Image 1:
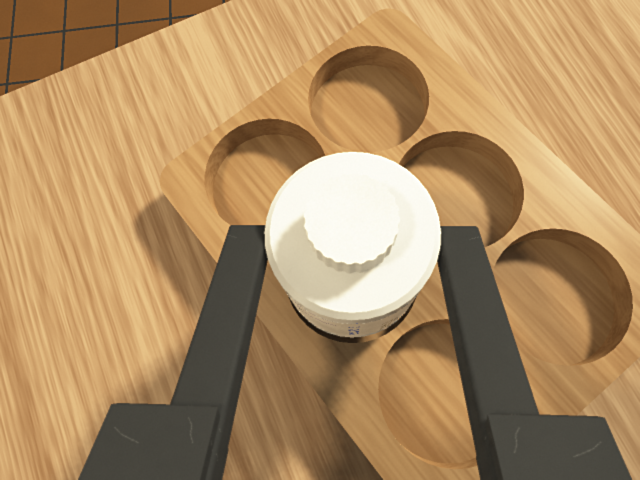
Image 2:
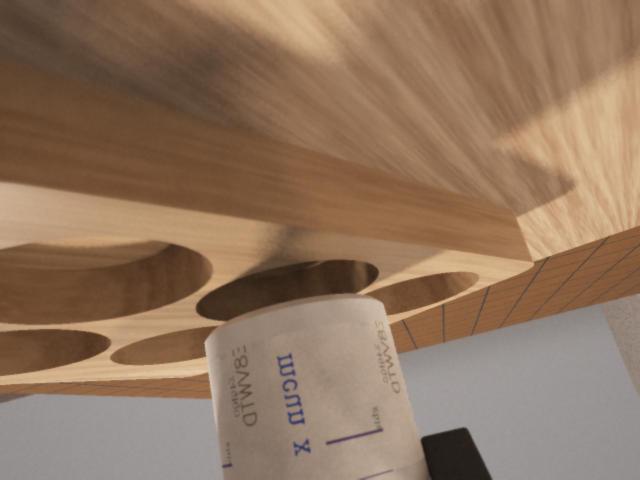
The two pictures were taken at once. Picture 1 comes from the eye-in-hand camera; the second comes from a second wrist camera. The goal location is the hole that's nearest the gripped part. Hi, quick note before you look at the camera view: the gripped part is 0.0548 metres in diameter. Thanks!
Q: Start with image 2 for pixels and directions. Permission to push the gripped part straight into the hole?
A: Yes. It's lined up and straight, so guide it straight in.
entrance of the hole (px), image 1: [351, 275]
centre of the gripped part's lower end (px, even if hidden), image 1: [351, 270]
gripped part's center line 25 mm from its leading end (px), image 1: [351, 255]
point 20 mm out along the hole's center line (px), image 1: [351, 264]
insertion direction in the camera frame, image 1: [0.06, 0.28, 0.96]
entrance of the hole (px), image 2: [289, 294]
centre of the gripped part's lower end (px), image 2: [294, 321]
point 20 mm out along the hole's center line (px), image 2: [302, 358]
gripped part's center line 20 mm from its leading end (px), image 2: [308, 387]
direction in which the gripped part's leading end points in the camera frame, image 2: [-0.21, -0.91, 0.35]
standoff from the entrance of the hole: 8.5 mm
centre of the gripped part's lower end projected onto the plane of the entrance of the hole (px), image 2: [289, 294]
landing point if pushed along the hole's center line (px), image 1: [351, 275]
